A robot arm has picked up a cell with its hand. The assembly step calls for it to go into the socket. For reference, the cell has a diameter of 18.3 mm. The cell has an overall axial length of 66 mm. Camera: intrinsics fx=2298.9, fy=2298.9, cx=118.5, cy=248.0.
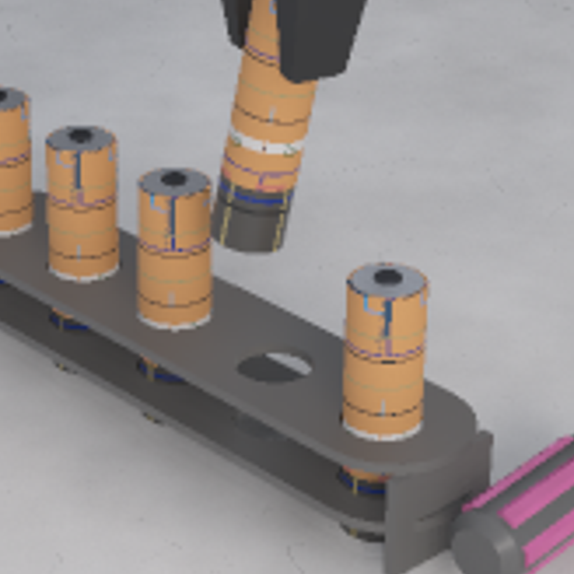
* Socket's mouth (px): (273, 363)
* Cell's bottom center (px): (246, 236)
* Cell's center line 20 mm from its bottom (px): (261, 163)
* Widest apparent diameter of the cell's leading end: 76 px
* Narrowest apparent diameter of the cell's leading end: 34 px
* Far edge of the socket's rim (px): (273, 343)
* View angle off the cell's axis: 63°
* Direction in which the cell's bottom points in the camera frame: [-0.15, 0.87, 0.47]
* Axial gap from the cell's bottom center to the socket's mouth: 0.0296 m
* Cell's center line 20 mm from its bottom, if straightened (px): (247, 161)
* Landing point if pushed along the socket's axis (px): (245, 344)
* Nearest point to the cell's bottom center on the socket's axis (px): (275, 254)
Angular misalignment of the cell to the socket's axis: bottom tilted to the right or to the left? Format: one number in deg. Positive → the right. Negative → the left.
-9
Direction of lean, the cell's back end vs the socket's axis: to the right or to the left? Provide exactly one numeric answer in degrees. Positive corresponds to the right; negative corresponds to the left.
+9
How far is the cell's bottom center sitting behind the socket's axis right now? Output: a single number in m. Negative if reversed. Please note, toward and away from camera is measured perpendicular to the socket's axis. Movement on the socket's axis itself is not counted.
+0.0090
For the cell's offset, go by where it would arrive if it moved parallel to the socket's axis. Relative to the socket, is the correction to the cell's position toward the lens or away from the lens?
Toward the lens
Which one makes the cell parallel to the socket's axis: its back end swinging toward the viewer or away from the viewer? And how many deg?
1° away
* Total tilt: 10°
